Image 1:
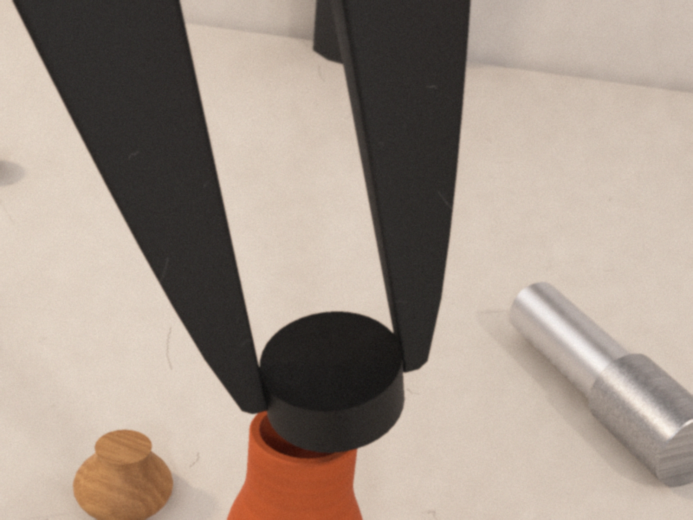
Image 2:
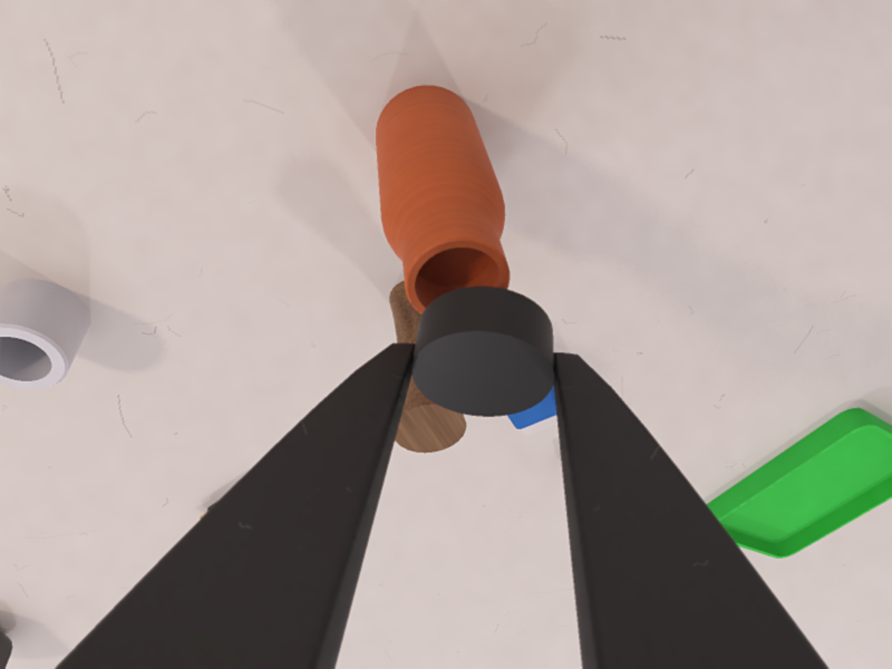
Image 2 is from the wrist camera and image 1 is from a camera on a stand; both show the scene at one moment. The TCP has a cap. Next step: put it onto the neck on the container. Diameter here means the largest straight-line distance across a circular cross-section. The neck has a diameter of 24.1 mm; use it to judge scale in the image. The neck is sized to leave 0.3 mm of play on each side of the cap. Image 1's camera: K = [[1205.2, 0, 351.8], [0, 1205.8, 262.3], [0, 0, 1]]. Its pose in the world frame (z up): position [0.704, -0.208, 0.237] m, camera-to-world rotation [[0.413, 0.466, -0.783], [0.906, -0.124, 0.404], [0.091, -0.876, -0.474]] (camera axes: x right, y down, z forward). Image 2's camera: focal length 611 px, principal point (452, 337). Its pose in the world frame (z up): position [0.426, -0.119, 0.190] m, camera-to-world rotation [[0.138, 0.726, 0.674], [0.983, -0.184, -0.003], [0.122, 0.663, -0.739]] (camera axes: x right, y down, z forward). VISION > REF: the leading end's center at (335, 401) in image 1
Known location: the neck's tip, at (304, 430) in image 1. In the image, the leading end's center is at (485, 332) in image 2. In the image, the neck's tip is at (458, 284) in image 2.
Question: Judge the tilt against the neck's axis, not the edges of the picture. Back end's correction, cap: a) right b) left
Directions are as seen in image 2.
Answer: a
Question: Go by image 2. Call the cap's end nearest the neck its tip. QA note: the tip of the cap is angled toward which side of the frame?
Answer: Right
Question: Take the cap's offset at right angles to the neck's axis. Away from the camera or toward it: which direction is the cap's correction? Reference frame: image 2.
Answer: Toward the camera.
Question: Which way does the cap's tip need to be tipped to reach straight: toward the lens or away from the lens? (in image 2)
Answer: Away from the lens, by 5.6°.
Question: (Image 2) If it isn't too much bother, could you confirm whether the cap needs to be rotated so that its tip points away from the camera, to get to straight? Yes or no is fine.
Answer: Yes
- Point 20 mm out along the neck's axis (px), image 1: (311, 353)
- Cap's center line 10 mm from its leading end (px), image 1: (331, 367)
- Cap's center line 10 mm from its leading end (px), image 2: (482, 368)
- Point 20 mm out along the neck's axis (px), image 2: (471, 343)
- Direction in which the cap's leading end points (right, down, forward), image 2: [0.09, -0.76, 0.64]
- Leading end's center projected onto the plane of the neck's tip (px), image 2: (477, 301)
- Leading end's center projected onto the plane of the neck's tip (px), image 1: (331, 443)
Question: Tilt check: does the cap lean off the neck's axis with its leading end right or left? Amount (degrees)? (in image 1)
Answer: Right, 8.8 deg
